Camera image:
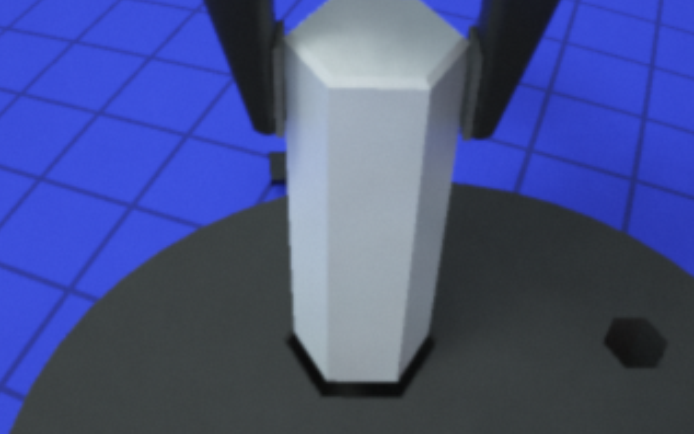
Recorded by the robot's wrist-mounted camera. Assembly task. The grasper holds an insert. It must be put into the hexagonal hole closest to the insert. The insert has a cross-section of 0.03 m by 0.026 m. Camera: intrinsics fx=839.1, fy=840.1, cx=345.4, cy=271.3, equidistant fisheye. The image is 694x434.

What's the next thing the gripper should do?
Shift the insert 1.2 mm closer to the camera. Then slide it straight in.
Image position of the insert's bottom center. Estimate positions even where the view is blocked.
(361, 335)
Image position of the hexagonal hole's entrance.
(361, 340)
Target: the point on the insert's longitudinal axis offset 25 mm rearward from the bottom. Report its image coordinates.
(365, 262)
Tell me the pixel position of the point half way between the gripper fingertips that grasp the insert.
(373, 123)
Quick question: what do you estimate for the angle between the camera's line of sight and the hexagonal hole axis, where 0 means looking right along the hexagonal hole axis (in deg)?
36
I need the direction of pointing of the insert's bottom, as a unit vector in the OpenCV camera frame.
[-0.02, 0.65, 0.76]
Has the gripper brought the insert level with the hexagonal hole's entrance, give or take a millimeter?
yes
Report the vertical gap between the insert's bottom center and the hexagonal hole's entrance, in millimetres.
0.2
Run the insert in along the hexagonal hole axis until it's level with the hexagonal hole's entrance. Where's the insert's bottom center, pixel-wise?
(361, 336)
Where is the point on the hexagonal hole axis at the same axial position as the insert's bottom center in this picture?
(361, 340)
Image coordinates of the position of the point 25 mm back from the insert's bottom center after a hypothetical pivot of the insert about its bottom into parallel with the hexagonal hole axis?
(365, 262)
